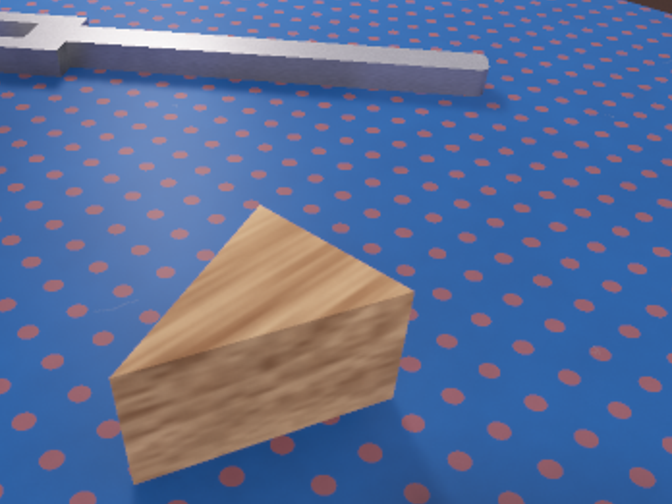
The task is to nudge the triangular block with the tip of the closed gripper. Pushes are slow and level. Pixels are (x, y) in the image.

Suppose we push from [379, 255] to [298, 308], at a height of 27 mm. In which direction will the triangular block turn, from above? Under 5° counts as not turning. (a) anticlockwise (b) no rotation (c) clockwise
b
